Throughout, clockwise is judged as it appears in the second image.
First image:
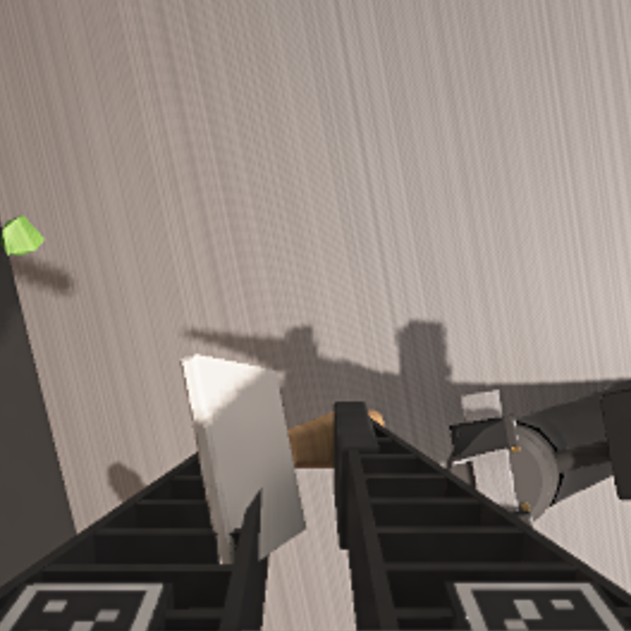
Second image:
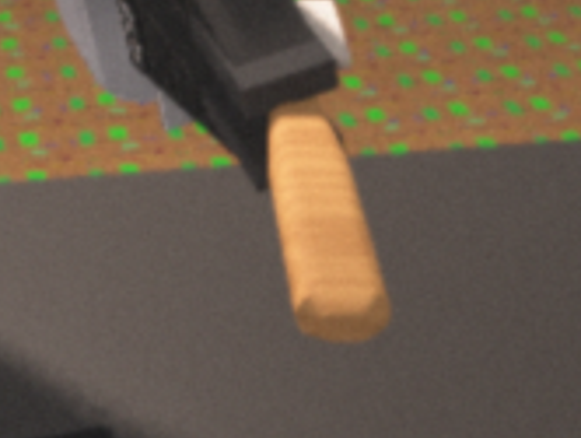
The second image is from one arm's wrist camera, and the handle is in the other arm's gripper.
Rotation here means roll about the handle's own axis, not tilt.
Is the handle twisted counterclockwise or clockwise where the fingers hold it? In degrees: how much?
11.4° clockwise
